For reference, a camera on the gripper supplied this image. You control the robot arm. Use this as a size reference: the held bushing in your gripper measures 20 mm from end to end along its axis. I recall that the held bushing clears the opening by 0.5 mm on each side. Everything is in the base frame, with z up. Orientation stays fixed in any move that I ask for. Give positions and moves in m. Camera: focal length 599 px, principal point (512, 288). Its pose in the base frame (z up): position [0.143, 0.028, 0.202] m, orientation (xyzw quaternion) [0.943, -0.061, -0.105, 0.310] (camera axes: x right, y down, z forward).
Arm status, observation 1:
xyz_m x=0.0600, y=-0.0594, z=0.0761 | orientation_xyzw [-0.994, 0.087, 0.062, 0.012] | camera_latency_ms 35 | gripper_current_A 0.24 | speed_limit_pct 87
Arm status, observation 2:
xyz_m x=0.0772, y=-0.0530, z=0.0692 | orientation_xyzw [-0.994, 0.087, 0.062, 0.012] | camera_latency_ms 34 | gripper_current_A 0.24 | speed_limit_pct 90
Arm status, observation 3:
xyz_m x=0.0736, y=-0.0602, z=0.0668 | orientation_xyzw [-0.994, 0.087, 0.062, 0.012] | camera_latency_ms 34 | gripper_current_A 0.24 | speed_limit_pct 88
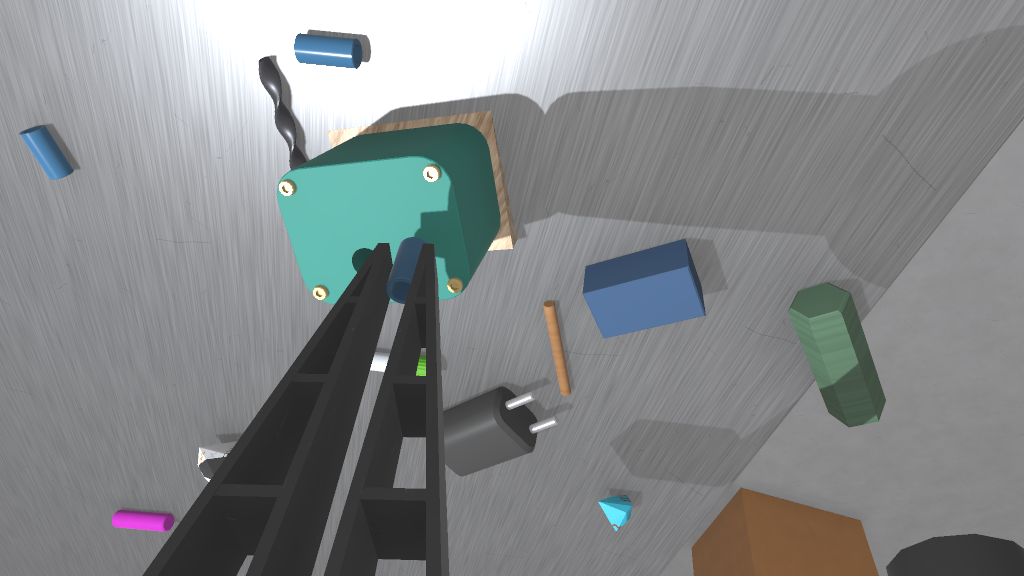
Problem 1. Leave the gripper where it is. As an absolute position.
x=0.0736, y=-0.0602, z=0.0668
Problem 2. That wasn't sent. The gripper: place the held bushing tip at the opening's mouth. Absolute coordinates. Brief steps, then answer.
Now at x=0.0736, y=-0.0602, z=0.0668
Move by x=-0.0195, y=-0.0063, z=-0.0043
x: 0.0736 - 0.0195 = 0.0541
y: -0.0602 - 0.0063 = -0.0665
z: 0.0668 - 0.0043 = 0.0625
Answer: x=0.0541, y=-0.0665, z=0.0625
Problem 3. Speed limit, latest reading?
88%
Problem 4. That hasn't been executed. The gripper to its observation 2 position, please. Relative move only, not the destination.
x=0.0036, y=0.0072, z=0.0024
